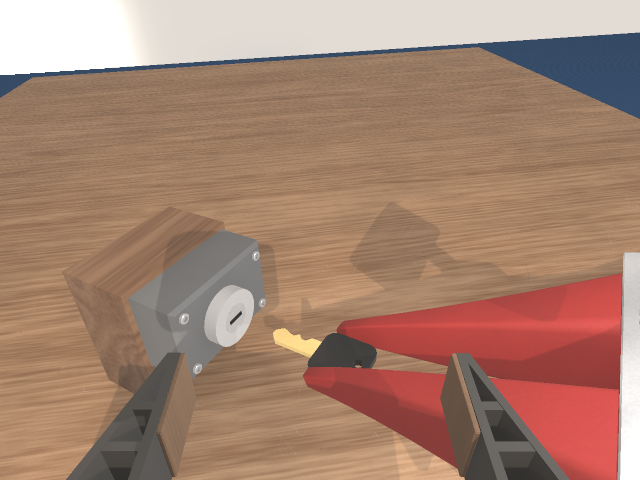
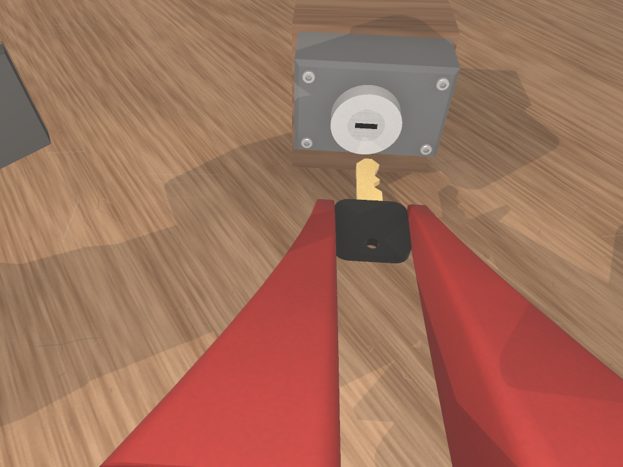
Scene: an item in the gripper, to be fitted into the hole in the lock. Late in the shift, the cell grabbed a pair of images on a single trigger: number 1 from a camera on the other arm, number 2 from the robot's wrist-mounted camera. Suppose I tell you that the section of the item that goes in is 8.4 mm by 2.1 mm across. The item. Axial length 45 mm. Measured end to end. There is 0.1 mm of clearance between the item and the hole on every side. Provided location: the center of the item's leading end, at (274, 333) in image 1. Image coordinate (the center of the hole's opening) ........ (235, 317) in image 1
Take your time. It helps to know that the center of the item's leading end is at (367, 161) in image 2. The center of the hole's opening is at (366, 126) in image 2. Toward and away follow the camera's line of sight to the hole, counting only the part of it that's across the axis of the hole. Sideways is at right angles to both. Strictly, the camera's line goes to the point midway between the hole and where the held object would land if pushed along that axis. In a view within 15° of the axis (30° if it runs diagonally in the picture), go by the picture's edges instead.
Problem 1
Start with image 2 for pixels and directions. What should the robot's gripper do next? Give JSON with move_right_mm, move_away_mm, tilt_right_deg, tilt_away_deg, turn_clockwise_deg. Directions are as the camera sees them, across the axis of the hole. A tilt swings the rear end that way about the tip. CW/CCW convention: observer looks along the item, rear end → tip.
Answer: {"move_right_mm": 0.0, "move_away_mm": 0.0, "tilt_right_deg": 0, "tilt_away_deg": 0, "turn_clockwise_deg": 0}
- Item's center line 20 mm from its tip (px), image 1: (313, 348)
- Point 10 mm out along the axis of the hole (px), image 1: (253, 324)
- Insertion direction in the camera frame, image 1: [-0.87, -0.24, 0.43]
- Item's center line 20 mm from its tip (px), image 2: (369, 199)
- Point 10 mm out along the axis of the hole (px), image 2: (366, 141)
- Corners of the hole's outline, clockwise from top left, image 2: (355, 122), (377, 124), (376, 129), (354, 127)
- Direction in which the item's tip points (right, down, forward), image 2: [0.05, -0.74, 0.68]
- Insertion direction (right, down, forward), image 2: [0.05, -0.74, 0.68]
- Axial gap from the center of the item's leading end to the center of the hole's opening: 21 mm
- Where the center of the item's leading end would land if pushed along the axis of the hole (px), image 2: (366, 126)
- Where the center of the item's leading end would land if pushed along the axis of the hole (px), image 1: (236, 317)
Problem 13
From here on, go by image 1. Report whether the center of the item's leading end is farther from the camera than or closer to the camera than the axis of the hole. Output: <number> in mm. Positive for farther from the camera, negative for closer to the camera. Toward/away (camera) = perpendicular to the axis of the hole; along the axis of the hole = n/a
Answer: 0
